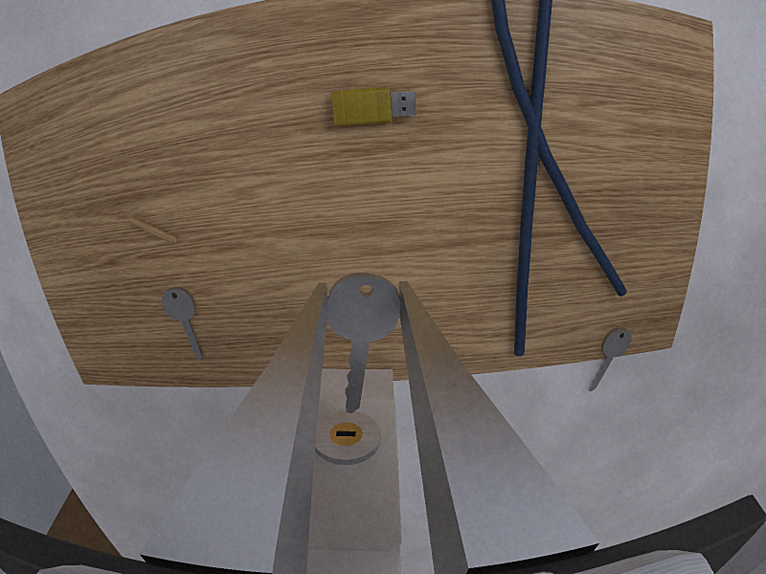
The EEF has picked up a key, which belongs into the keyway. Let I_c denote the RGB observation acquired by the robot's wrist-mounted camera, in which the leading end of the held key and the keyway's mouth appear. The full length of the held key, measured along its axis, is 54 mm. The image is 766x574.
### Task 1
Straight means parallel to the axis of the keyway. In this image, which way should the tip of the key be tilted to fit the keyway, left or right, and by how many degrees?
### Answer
Right, 8 degrees
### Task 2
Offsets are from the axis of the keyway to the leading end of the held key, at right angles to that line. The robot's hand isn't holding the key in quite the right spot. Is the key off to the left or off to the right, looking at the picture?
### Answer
It's off to the right.
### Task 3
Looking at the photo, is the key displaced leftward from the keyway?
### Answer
No
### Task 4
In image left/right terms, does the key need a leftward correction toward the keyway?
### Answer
Yes
